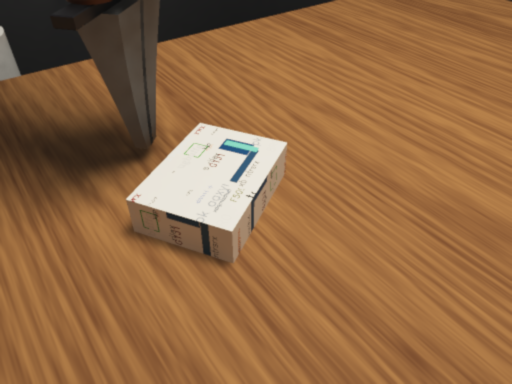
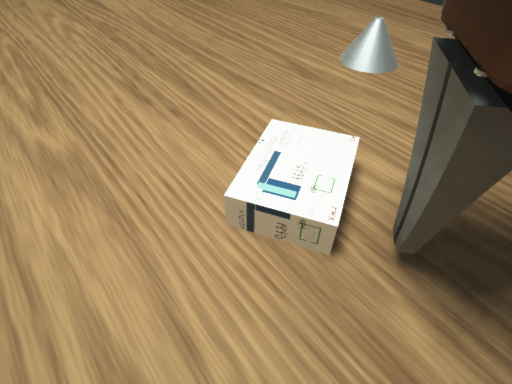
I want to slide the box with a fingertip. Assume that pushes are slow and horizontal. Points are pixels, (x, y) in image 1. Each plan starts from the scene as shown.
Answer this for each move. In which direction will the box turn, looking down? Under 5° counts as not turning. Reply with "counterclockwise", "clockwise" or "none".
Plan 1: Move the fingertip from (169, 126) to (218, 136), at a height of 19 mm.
clockwise
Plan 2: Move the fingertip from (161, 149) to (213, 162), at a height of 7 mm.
clockwise
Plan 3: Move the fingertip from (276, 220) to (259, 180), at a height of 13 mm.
counterclockwise
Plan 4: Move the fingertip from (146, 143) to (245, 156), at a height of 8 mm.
clockwise
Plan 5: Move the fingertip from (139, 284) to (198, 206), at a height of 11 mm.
none
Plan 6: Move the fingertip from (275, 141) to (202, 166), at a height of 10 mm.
counterclockwise
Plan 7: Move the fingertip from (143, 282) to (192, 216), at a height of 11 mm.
none
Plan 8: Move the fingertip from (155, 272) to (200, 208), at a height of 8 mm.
none
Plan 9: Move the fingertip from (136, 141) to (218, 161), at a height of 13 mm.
clockwise
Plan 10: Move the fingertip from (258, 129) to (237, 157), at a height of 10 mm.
none
